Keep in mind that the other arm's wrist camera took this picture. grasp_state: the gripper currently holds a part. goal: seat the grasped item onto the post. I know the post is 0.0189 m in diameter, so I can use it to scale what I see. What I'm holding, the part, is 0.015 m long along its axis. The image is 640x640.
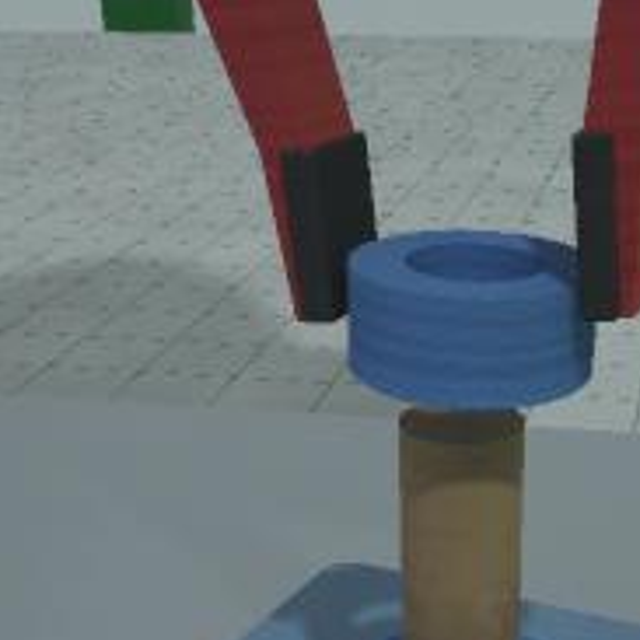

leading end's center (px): [470, 365]
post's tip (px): [461, 420]
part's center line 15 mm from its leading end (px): [474, 263]
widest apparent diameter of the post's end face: 126 px
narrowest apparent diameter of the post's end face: 46 px
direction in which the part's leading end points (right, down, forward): [-0.03, 0.87, 0.50]
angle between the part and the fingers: 8 degrees
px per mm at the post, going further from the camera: 2.4
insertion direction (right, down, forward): [0.01, 0.87, 0.49]
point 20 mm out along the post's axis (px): [462, 287]
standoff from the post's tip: 8.8 mm
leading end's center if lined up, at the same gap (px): [461, 363]
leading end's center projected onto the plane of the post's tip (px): [469, 423]
